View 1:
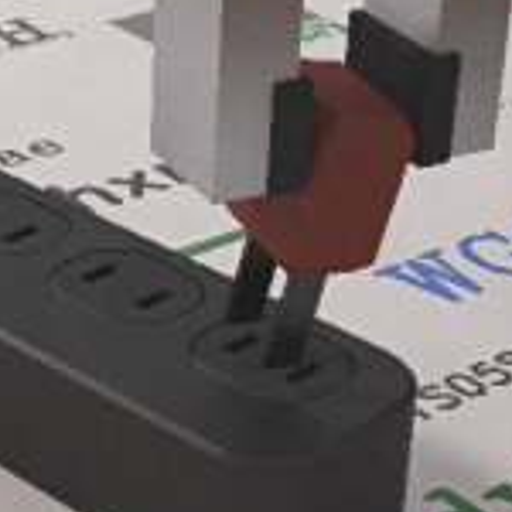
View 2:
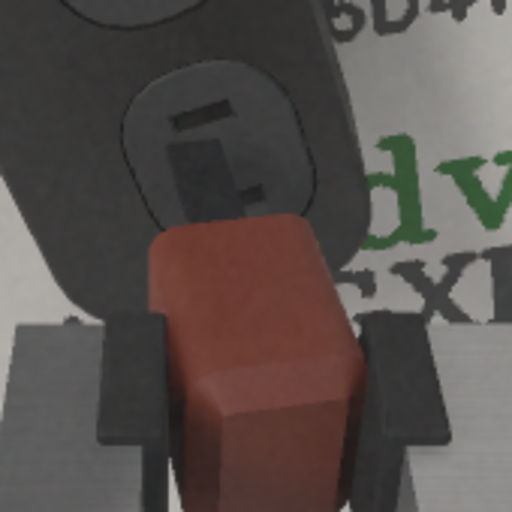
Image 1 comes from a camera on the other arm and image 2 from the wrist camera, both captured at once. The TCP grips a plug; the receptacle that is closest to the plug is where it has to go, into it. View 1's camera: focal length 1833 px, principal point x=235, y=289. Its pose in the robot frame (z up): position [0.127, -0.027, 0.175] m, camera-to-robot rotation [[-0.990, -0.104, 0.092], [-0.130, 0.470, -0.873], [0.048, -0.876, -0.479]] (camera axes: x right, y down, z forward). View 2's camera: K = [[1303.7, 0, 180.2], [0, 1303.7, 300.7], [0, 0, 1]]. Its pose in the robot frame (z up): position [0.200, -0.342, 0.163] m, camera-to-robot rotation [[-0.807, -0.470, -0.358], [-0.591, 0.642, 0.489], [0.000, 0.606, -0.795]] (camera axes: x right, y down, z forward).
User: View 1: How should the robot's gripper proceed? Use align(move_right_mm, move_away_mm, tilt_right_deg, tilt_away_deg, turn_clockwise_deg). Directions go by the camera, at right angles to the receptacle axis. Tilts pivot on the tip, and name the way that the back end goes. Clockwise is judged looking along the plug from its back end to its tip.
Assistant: align(2.3, 3.0, -12, -1, -19)
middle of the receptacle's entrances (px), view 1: x=273, y=357
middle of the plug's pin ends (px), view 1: x=259, y=344
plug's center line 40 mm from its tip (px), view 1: x=330, y=116
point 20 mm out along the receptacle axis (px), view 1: x=280, y=245
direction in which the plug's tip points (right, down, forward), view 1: [-0.25, 0.85, 0.46]
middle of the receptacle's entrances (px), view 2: x=219, y=161
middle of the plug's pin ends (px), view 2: x=191, y=187
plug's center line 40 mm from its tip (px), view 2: x=268, y=434
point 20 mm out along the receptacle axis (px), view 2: x=223, y=256
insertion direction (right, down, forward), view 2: [0.00, -0.61, 0.80]
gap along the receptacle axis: 3.9 mm
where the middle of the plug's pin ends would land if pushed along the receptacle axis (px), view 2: x=191, y=170
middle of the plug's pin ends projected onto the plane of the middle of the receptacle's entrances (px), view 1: x=258, y=365
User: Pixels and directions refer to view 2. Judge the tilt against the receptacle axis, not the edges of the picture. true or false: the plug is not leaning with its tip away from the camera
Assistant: true
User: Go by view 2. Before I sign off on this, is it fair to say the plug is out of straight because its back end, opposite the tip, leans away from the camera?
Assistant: Yes
